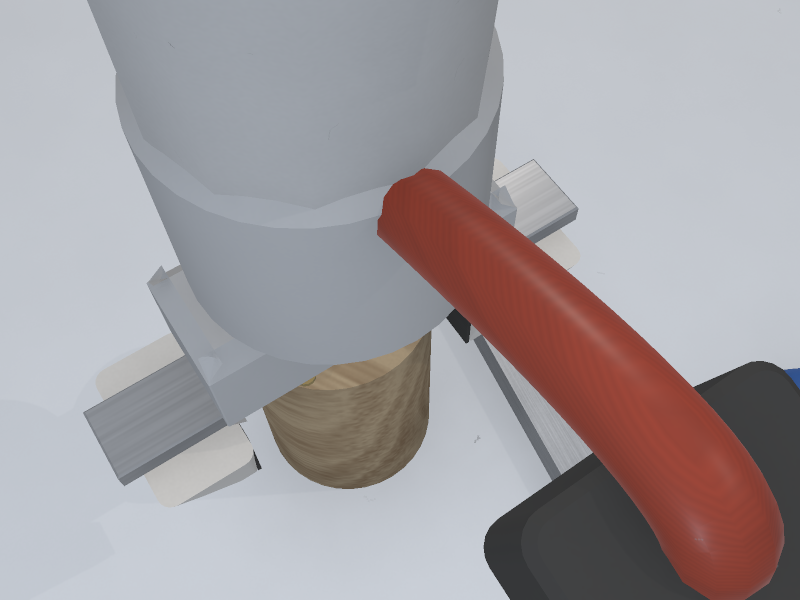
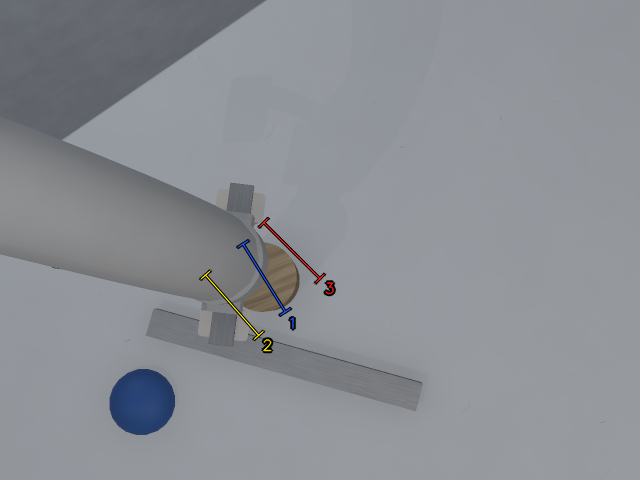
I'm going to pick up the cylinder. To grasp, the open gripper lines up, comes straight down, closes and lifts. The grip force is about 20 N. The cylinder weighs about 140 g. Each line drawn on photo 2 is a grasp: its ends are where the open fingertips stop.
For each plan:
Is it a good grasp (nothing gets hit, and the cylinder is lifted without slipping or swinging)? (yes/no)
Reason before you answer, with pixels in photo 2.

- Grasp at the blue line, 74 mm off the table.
Open fingertips: (243, 244) and (285, 311)
Way in: clear.
The fingers overlap it by 14 mm from their tips.
Width at the pads: 57 mm
Once gripped, the pads press on it head-on.
Weight: about 140 g
Center of mass: (265, 278), 1 mm horizontally from the middle of where it's gripped
The pads can hold that.
Answer: yes
